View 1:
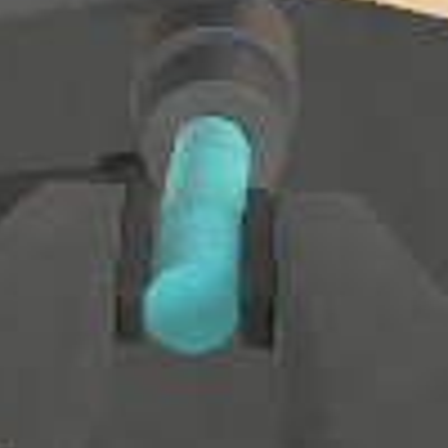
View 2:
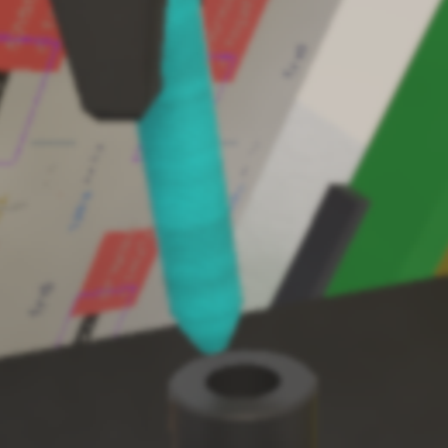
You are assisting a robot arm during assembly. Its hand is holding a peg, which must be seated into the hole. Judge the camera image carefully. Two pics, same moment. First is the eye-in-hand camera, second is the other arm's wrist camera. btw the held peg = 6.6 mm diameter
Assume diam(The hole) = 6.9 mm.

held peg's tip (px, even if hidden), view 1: (213, 138)
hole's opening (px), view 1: (213, 149)
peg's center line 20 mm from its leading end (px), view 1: (202, 215)
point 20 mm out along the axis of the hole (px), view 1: (211, 249)
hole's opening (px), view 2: (243, 380)
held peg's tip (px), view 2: (213, 346)
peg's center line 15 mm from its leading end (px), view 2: (186, 183)
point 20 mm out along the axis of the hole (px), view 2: (236, 161)
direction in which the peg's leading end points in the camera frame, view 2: [0.13, 0.83, 0.54]
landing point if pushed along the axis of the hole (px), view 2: (214, 380)
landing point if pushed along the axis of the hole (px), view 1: (213, 123)
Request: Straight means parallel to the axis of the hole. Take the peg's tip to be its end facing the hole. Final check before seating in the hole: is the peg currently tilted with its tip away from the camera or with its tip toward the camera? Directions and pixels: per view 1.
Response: It is tilted with its tip 6° away from the camera.
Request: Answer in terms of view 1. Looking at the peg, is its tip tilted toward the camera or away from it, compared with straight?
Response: away
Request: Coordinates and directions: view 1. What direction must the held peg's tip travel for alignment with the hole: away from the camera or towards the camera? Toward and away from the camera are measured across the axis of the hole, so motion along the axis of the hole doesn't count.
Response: away
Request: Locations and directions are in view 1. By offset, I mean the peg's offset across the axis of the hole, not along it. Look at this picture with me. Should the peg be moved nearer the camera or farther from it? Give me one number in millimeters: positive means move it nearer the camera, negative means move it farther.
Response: -2.5 mm
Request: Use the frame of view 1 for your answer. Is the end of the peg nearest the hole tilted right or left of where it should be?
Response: right
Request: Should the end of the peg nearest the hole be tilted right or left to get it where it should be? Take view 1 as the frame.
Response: left
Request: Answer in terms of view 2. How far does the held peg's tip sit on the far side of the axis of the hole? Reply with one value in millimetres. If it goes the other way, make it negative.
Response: 0.3
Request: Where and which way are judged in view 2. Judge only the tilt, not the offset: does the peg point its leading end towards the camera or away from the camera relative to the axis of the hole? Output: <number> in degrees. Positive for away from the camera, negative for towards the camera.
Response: 1
